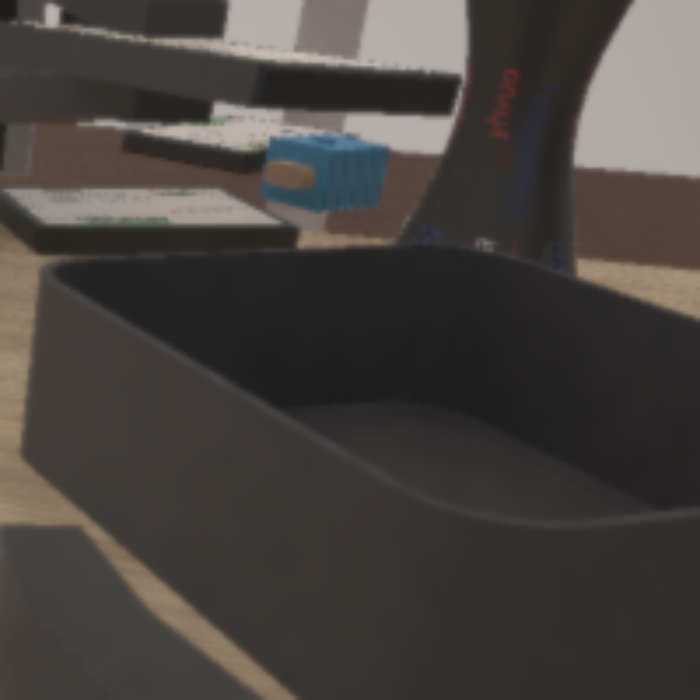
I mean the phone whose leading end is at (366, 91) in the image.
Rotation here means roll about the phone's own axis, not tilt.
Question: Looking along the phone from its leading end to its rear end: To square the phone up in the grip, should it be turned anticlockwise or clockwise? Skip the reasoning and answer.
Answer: anticlockwise
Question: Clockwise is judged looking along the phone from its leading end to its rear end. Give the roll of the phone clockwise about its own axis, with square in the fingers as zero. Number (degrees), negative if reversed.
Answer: 4
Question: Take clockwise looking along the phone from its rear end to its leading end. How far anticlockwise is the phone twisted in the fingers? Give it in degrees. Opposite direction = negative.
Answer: 4
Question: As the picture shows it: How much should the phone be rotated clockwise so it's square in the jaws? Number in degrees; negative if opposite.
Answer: -4
